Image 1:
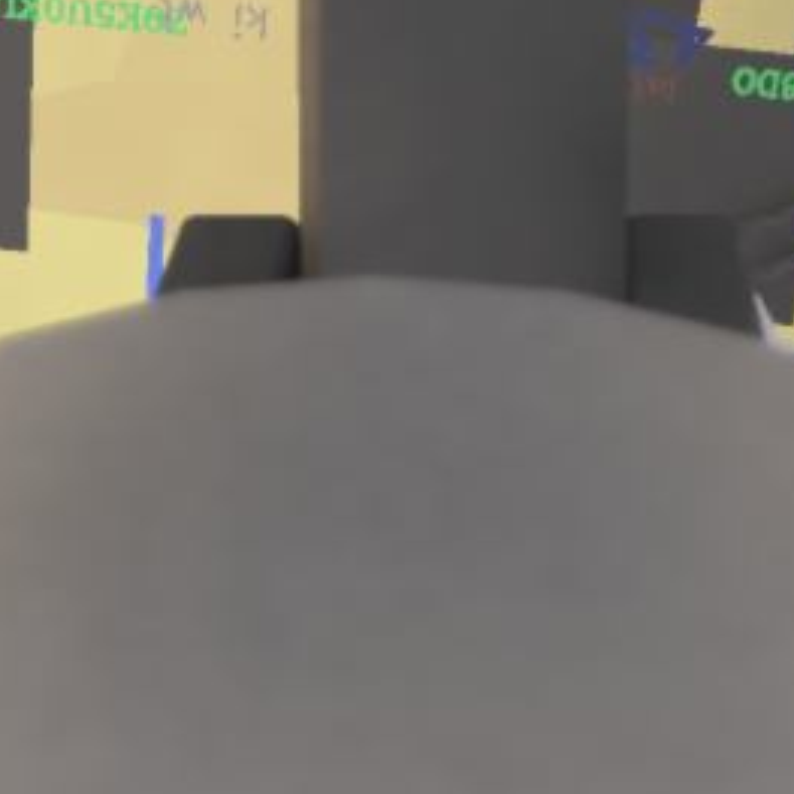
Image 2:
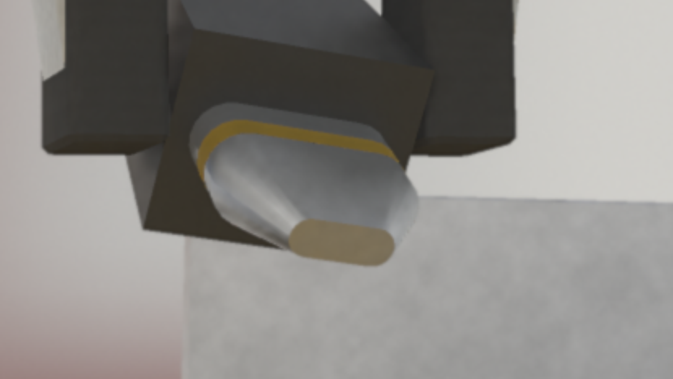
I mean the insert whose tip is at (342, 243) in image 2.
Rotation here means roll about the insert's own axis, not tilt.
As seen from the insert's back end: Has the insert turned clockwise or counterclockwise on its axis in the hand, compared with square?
counterclockwise
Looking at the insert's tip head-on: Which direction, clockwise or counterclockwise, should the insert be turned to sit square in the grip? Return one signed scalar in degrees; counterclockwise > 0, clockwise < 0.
8
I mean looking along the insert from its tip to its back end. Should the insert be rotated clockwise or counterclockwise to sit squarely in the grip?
counterclockwise
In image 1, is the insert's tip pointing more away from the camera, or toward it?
away
